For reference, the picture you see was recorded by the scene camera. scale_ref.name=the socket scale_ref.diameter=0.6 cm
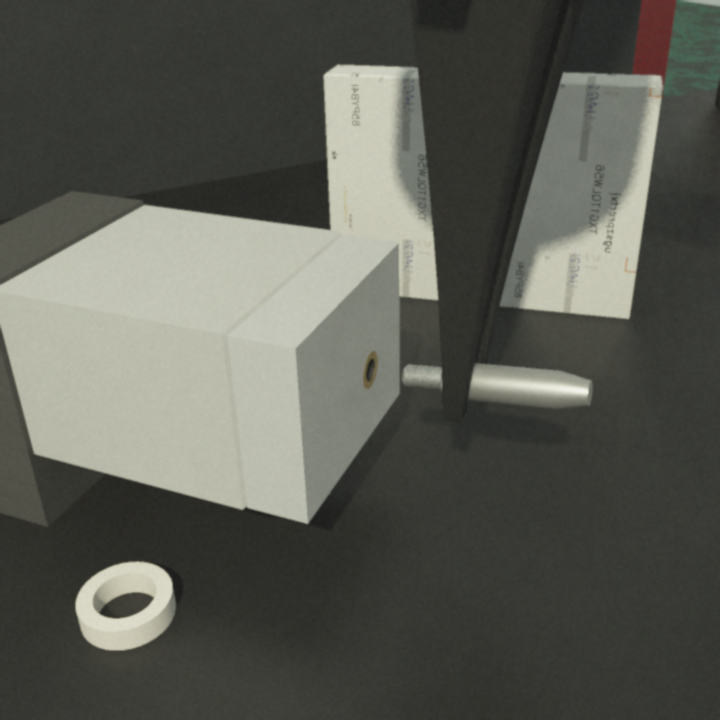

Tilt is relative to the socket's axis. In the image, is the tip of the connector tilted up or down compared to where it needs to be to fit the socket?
down

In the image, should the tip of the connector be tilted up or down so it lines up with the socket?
up

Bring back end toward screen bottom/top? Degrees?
Toward screen bottom, 5°

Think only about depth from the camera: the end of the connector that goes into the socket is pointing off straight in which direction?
Away from the camera

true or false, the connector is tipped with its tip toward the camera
false
